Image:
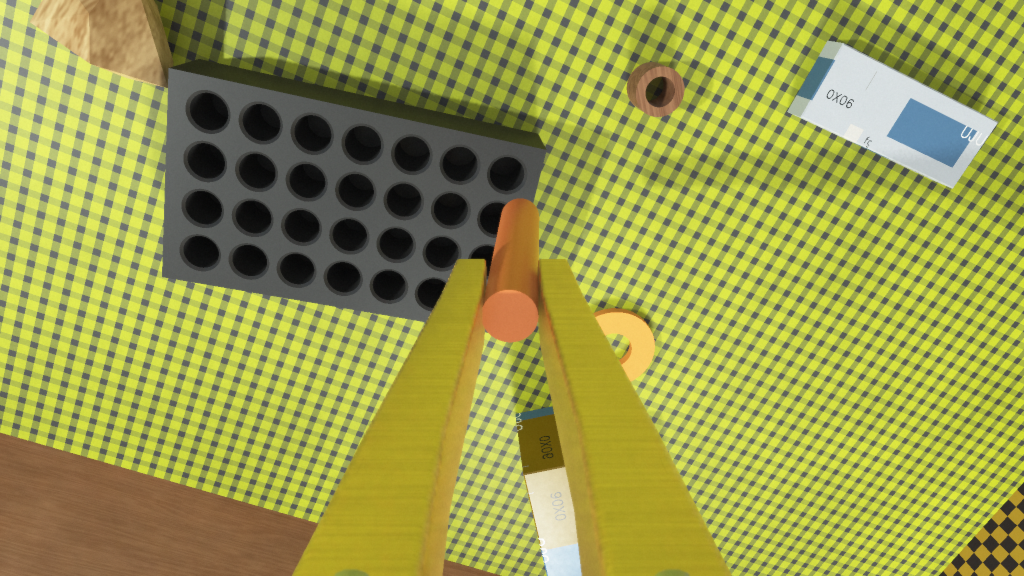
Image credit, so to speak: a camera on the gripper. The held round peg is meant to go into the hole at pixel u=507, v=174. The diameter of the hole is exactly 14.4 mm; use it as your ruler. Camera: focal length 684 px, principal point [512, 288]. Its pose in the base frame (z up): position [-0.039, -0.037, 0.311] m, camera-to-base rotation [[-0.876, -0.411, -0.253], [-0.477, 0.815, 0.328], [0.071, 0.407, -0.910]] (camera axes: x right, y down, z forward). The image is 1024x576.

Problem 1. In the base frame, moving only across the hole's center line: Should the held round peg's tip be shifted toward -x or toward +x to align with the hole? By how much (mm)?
5.4 mm +x
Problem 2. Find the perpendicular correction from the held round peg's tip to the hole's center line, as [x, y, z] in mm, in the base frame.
[5.4, -4.6, 0.0]
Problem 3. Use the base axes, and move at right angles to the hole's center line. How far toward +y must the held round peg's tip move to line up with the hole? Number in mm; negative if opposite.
-4.6
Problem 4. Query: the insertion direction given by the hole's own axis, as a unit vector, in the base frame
[0.00, 0.00, -1.00]
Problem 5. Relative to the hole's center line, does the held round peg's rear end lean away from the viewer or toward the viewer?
Toward
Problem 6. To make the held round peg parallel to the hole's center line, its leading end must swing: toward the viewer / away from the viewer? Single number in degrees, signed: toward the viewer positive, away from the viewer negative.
4
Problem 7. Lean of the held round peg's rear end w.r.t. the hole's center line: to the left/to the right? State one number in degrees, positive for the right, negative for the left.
-5
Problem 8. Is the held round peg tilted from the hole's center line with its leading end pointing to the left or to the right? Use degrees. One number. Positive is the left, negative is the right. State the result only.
-5
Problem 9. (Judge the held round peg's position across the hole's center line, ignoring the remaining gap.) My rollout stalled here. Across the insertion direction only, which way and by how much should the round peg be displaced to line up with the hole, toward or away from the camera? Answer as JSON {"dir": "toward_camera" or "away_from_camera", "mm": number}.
{"dir": "toward_camera", "mm": 7.0}
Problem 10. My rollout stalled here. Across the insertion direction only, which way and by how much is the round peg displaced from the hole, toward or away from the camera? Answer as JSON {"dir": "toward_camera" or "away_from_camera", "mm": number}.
{"dir": "away_from_camera", "mm": 7.0}
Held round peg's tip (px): [520, 216]
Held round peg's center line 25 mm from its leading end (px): [518, 236]
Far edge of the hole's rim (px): [511, 191]
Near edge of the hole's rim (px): [502, 158]
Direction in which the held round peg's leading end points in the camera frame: [0.04, -0.36, 0.93]
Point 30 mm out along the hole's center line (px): [512, 195]
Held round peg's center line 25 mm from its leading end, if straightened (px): [526, 240]
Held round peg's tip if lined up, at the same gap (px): [513, 199]
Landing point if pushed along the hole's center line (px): [513, 190]
